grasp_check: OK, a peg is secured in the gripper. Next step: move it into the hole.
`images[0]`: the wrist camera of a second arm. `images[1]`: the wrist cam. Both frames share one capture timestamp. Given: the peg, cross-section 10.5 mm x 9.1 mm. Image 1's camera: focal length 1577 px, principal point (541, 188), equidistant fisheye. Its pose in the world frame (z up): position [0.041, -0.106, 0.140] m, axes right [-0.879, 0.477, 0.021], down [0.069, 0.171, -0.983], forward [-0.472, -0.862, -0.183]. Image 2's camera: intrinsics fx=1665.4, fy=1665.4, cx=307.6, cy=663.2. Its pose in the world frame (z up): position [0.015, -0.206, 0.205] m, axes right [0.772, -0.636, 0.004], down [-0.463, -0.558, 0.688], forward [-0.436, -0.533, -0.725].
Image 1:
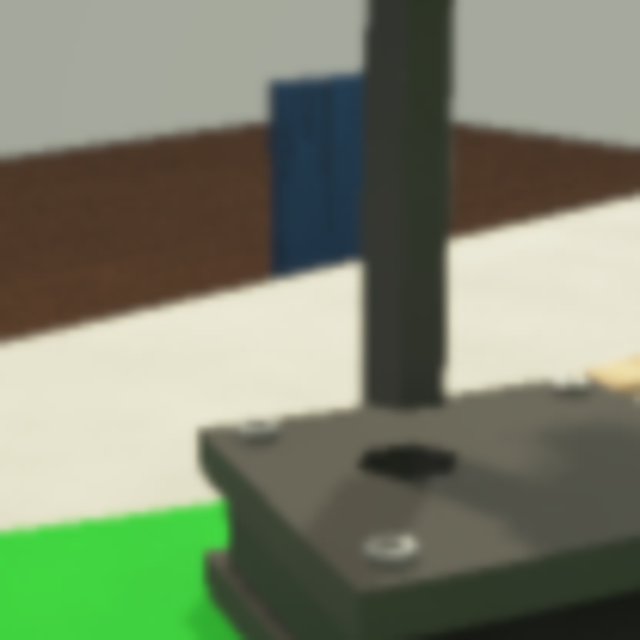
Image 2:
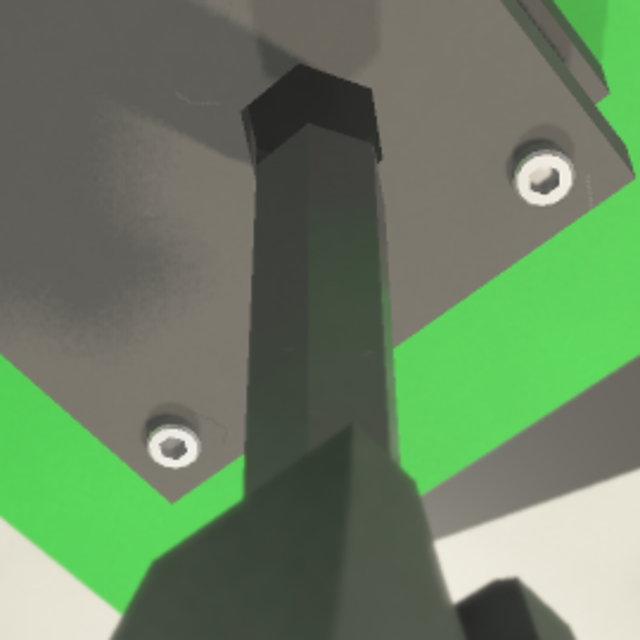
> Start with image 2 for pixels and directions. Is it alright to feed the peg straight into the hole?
Not yet. Tilt the peg's back end 2 degrees towards the camera, pivoting on its leading end. Shift the peg 0.6 mm left and 0.6 mm towards the camera. Then guide it straight in.
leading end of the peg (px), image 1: (403, 398)
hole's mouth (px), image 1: (408, 461)
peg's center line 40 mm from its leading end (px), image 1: (410, 28)
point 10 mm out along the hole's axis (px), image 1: (408, 374)
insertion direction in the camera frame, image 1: [-0.02, 0.98, 0.18]
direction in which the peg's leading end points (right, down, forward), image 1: [-0.03, 0.99, 0.15]
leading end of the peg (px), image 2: (321, 185)
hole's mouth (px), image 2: (312, 135)
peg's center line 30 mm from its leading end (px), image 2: (323, 423)
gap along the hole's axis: 7.1 mm
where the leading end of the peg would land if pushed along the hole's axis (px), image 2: (320, 142)
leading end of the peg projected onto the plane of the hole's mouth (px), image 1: (404, 459)
